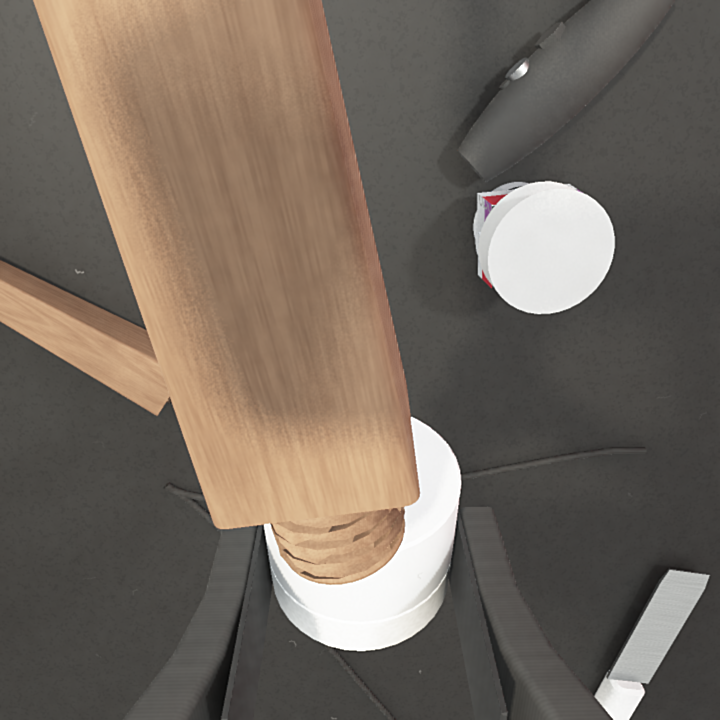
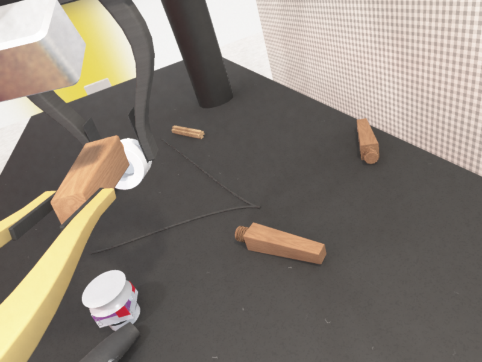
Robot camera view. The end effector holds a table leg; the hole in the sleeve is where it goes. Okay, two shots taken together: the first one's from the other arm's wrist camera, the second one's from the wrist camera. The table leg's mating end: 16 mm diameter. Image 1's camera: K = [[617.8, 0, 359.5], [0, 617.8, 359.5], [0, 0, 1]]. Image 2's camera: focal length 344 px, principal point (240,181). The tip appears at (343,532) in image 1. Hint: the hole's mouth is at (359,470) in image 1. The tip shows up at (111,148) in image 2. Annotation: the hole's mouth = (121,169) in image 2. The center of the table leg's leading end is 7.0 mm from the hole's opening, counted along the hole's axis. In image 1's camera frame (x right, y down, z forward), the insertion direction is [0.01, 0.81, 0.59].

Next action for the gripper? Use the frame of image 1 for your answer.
Swing the table leg's rear end 9° right, pivoting on its tip. Move the table leg 2 mm right and 17 mm farther from the camera. Then guide it straight in.
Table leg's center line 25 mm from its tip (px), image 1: (297,367)
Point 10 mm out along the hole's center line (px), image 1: (358,420)
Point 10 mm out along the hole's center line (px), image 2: (116,174)
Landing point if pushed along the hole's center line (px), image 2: (115,145)
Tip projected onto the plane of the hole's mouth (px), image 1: (344,567)

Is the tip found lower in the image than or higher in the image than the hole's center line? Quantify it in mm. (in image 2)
17 mm higher

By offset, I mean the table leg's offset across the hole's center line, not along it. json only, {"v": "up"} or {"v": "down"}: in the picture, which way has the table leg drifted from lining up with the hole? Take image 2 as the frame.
{"v": "up"}
